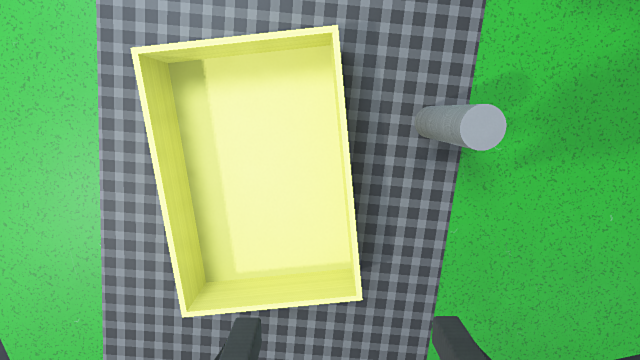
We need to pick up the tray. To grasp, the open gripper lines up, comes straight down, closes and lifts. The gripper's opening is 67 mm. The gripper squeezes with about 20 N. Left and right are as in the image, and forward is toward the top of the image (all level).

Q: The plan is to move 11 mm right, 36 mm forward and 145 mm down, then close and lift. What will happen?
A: It's held firmly, and lifts cleanly.

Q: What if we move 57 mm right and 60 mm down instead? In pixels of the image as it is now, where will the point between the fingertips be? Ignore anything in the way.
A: (442, 266)

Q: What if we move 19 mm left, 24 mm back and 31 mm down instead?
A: (301, 336)

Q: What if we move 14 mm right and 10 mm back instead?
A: (382, 353)

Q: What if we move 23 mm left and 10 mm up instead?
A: (286, 346)
